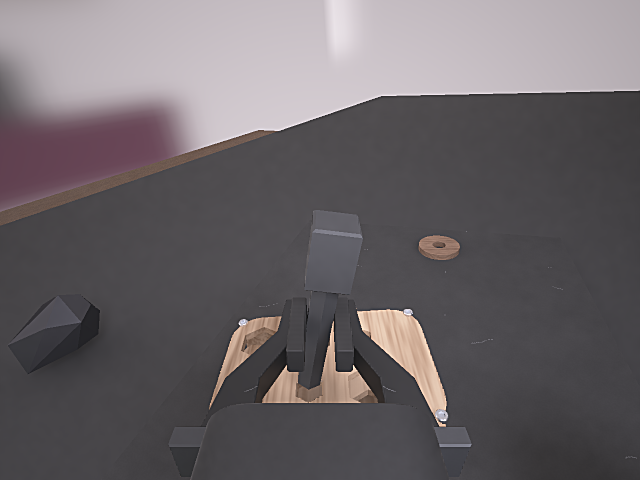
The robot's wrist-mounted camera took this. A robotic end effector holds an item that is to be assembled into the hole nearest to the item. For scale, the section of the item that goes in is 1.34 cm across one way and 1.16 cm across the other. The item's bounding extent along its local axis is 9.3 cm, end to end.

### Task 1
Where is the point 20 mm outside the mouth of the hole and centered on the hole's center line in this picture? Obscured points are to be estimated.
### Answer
[305, 362]
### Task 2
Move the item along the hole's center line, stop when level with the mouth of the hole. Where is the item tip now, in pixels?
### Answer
[310, 386]
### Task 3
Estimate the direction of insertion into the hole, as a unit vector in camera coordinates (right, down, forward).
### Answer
[0.09, 0.87, 0.48]
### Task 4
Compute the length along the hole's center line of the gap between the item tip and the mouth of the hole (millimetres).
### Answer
6.6
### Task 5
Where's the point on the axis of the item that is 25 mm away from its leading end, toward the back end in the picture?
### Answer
[315, 345]
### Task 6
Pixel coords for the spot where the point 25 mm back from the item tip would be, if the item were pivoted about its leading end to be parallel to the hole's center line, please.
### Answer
[303, 344]
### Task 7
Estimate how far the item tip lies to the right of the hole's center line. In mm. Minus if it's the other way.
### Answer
0.5
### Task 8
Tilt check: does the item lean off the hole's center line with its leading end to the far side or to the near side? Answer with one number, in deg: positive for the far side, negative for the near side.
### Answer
3
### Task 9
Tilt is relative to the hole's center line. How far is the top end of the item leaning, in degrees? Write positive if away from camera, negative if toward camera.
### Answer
-3°
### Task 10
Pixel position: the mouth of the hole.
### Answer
[309, 388]
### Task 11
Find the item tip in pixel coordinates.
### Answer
[309, 378]
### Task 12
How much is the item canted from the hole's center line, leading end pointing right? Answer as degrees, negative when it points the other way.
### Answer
-13
